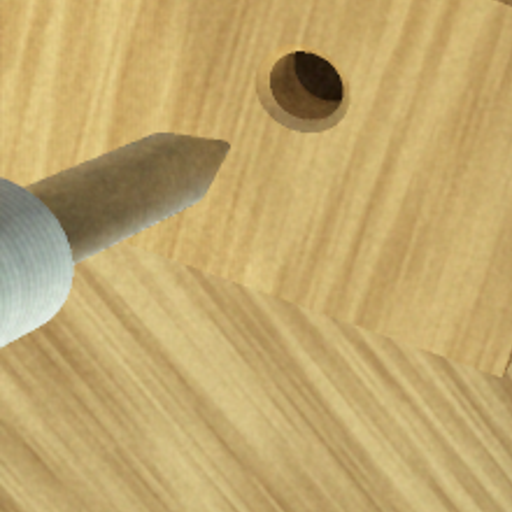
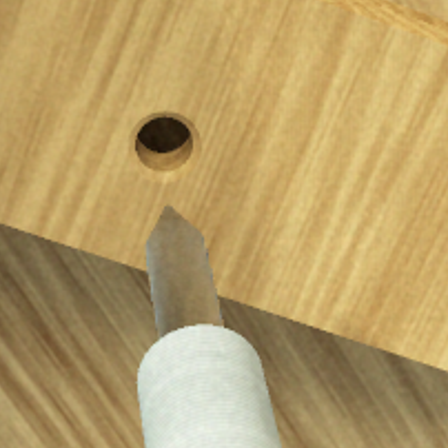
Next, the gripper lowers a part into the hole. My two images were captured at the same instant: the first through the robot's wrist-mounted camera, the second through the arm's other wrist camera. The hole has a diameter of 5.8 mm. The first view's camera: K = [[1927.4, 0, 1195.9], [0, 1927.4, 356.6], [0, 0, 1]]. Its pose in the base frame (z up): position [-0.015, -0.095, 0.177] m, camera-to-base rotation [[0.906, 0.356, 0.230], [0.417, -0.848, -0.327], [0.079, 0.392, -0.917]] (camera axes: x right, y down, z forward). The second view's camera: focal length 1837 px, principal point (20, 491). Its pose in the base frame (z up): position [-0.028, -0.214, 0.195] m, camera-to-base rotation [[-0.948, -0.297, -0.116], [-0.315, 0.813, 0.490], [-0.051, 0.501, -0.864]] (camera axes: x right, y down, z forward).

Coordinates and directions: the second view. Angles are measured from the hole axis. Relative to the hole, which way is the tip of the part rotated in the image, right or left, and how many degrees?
Left, 3 degrees
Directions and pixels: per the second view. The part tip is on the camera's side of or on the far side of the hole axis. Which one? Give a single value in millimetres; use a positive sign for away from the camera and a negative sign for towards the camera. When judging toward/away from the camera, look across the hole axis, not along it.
+0.1
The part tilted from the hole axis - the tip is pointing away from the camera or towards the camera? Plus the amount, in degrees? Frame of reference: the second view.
5 degrees towards
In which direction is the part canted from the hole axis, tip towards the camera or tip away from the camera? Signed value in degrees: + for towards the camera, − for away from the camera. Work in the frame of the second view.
+5
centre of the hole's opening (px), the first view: (303, 88)
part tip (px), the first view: (224, 146)
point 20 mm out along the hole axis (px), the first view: (205, 162)
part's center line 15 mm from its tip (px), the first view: (119, 193)
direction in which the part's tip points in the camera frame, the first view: [-0.02, -0.31, 0.95]
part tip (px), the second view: (167, 209)
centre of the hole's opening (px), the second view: (164, 147)
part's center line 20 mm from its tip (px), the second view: (187, 315)
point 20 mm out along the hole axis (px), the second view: (167, 223)
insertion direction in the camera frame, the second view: [0.05, -0.50, 0.86]
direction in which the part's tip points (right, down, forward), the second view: [-0.02, -0.57, 0.82]
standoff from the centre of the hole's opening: 16.3 mm
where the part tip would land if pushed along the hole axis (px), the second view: (164, 148)
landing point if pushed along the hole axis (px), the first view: (302, 87)
